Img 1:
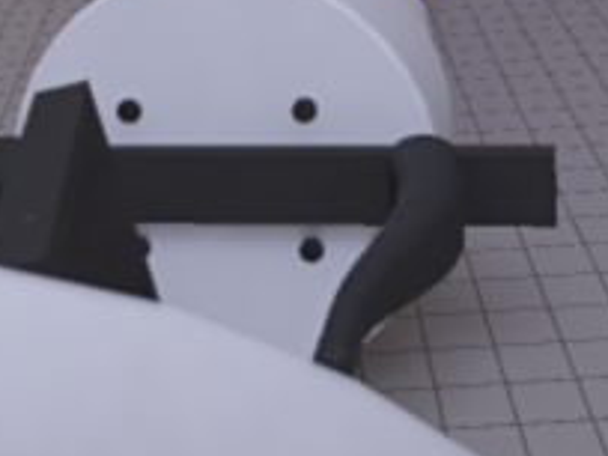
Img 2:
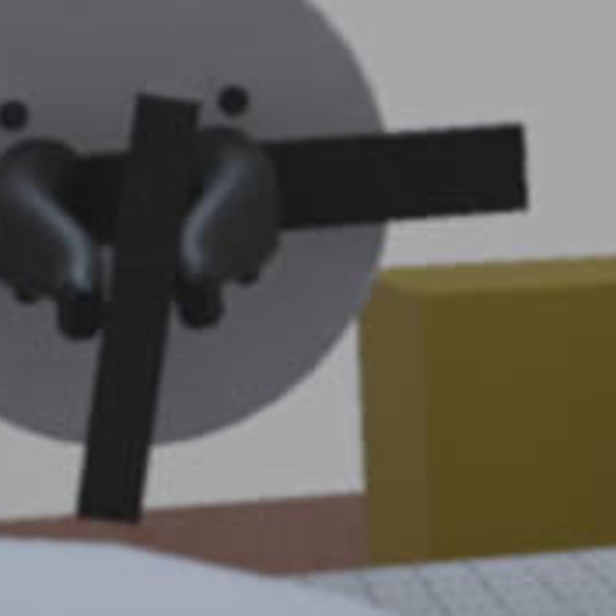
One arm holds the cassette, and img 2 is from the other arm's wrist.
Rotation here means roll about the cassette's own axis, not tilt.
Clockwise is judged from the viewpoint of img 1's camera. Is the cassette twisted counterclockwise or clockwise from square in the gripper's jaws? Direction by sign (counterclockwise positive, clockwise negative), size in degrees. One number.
12.7
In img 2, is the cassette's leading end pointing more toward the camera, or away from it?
Toward
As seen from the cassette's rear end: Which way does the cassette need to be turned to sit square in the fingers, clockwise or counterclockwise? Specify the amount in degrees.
Clockwise, 12.7 deg
